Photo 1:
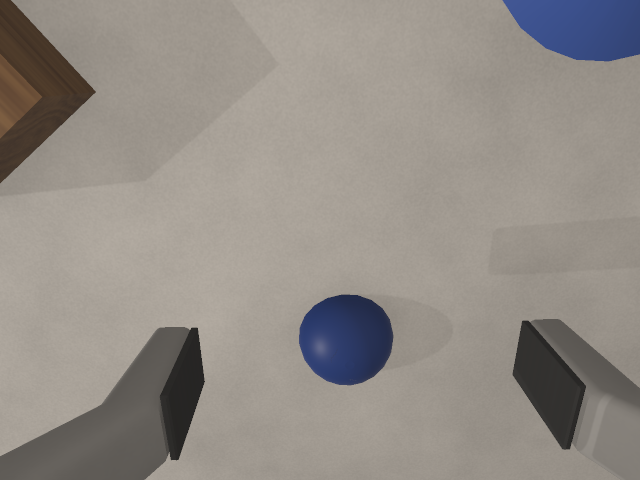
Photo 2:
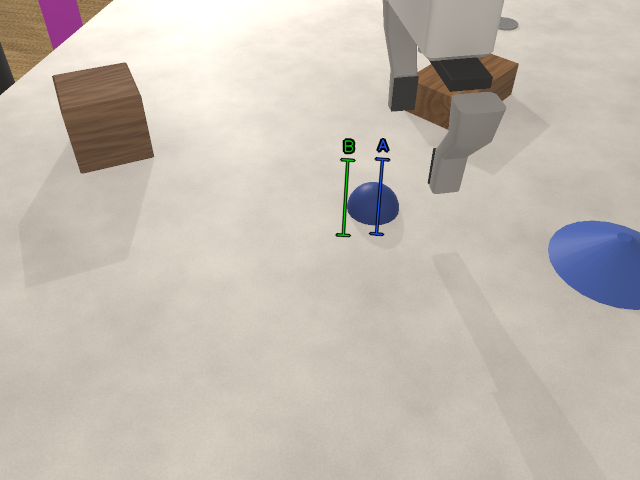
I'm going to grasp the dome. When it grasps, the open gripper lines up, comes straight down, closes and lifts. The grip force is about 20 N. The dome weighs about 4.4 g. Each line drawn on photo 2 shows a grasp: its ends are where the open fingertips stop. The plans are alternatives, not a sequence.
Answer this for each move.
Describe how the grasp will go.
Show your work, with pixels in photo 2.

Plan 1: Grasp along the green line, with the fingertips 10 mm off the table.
Open fingertips: (343, 235) and (347, 160)
Way in: clear.
The fingers overlap it by 2 mm from their tips.
They meet a corner or a slope.
That's too steep for friction to hold.
Answer: It slips out as the fingers close.

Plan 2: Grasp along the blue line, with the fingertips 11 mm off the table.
Open fingertips: (376, 233) and (382, 159)
Way in: clear.
The fingers overlap it by 4 mm from their tips.
They meet a corner or a slope.
That's too steep for friction to hold.
Answer: It slips out of the fingers as they lift.
